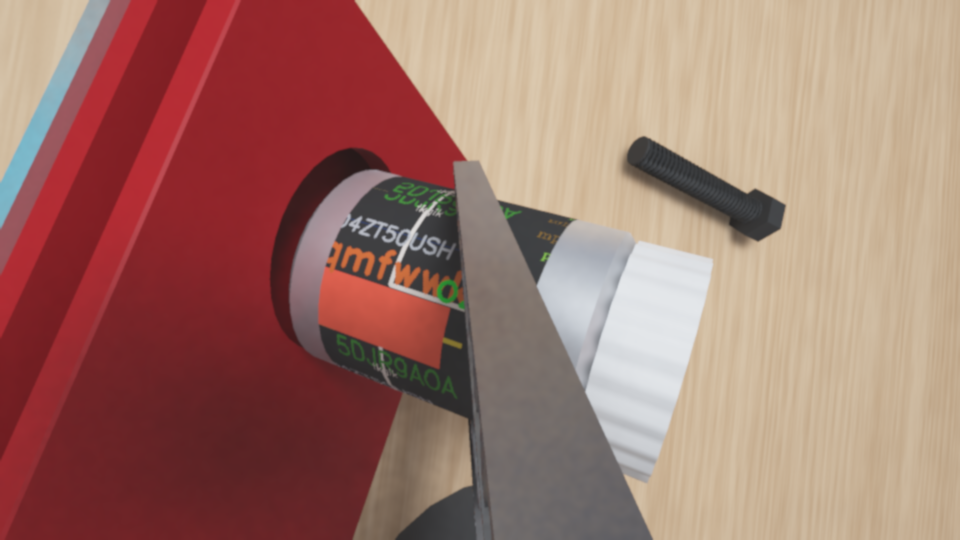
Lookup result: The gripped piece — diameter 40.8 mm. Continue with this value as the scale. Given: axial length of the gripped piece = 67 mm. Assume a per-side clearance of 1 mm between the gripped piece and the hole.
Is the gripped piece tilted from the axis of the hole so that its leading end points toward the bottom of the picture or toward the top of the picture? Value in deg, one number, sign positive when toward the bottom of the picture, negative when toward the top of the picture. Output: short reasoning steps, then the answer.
Leading end at (351, 263)
50 mm back along its center line: (579, 337)
If it were straight, that would be at (580, 331)
The difference has a component of 6.1 px toward the bottom of the picture
At about 5.57 px/mm, that's 6.1 / 5.57 = 1.1 mm
Its rear end leans asin(1.1 / 50) = 1° that way, so its leading end points toward the top of the picture
Answer: -1
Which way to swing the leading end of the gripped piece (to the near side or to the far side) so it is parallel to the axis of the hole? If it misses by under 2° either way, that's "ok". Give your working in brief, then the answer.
If it were straight, the gripped piece would be seen about 57° from end-on
It's seen about 57° from end-on
Its rear end leans 57 - 57 = 0°
Answer: ok
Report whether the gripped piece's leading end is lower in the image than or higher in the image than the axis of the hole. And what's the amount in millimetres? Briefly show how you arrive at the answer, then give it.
Leading end at (351, 263), hole at (345, 251)
Gap along the axis ≈ 0.6 mm
Pushed straight in, it lands at (348, 263)
Its miss has a component of 10.8 px toward the bottom of the picture
Scale that way ≈ 4.77 px/mm
Offset = 10.8 / 4.77 = 2.3 mm
Answer: 2.3 mm lower
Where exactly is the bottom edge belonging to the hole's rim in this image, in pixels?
(315, 349)
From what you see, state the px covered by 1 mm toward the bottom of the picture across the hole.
4.8
